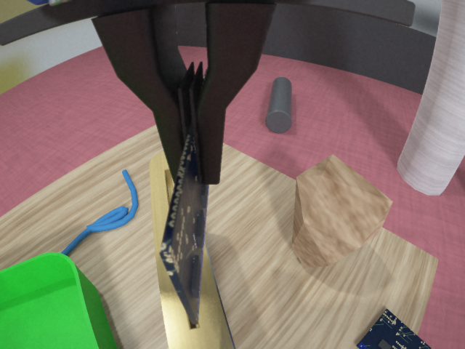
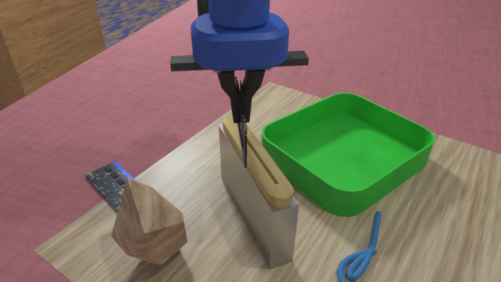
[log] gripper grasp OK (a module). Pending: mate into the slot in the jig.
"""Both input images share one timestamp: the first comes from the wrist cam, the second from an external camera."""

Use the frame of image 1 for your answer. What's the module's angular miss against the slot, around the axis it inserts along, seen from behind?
15 degrees clockwise
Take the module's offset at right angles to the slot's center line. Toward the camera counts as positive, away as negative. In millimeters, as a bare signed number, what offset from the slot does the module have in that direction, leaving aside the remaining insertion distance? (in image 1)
5.7
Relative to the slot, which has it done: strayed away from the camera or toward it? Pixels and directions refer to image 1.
toward
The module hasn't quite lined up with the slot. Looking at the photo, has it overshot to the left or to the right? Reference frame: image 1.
It has overshot to the right.
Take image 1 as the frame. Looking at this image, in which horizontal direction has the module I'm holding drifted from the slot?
To the right.
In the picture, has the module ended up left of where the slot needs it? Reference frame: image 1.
No
